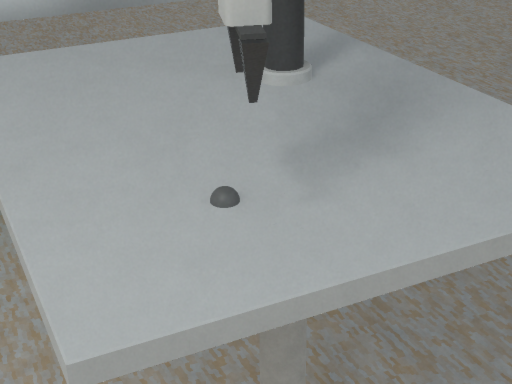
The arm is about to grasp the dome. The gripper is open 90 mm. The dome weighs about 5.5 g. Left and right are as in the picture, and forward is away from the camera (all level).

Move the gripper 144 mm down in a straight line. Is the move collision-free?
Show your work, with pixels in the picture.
Path of the gripper's tip: (245, 86) to (248, 215)
Height above the table: 134 mm to -10 mm
After 135 mm, a finger hits the table at (258, 228).
Answer: No.
